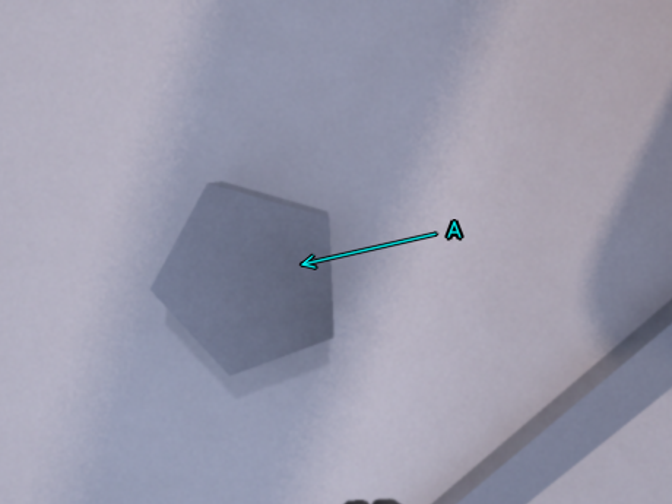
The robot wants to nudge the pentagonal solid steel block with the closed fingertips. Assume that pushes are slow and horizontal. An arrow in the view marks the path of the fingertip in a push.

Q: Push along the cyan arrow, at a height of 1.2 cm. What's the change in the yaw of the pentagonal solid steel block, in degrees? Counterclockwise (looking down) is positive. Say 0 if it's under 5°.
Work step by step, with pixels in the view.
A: The push goes from [435, 233] to [302, 264].
In the view, it goes mostly left.
The center of mass is at [254, 276].
The push's line passes through the center of mass.
Pushing left, through the center of mass, slides it with almost no turn.
Answer: 0
